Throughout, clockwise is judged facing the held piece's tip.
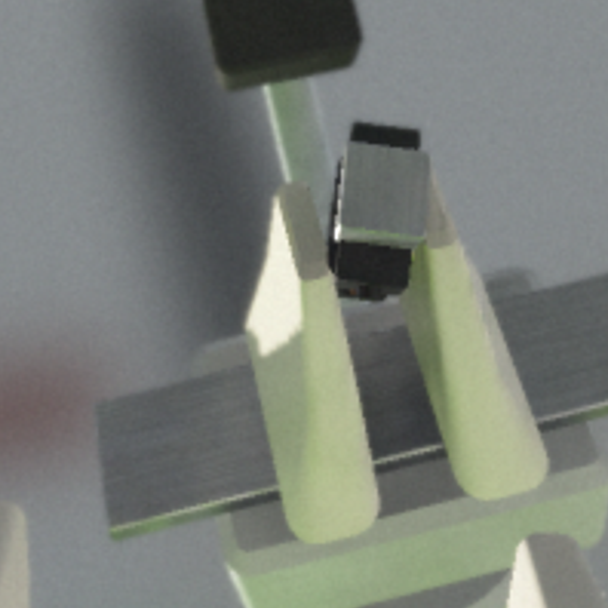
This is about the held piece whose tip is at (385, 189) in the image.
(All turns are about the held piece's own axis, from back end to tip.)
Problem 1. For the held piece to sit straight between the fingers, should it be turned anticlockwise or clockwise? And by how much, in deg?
Anticlockwise, 21°
